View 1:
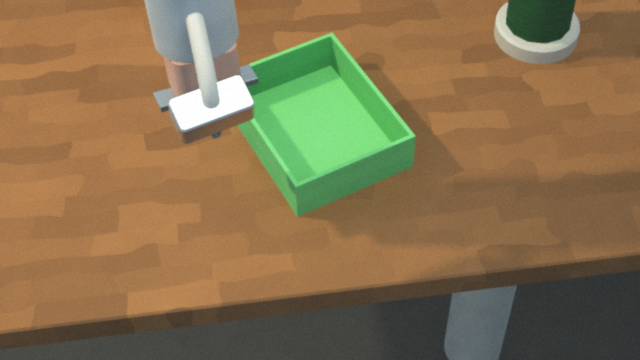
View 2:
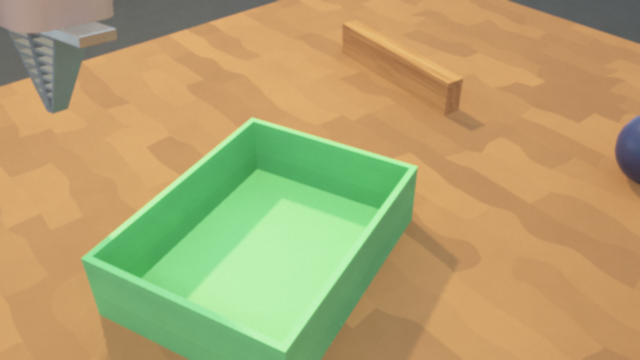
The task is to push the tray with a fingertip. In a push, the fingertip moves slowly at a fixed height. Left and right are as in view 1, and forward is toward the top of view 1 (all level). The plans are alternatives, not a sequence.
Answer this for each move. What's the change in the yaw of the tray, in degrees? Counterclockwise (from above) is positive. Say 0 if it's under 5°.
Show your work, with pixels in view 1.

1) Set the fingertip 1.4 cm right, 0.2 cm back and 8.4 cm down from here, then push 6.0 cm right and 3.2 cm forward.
Center of mass: (315, 125)
Path: (238, 195) to (302, 168)
Looking along the push, its line passes 4.1 cm right of the center of mass.
Pushing on the right turns it counterclockwise.
Answer: 15

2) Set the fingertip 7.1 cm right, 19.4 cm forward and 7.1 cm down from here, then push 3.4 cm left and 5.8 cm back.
Center of mass: (315, 125)
Path: (301, 41) to (266, 81)
Looking along the push, its line passes 7.0 cm right of the center of mass.
Pushing on the right turns it counterclockwise.
Answer: 12
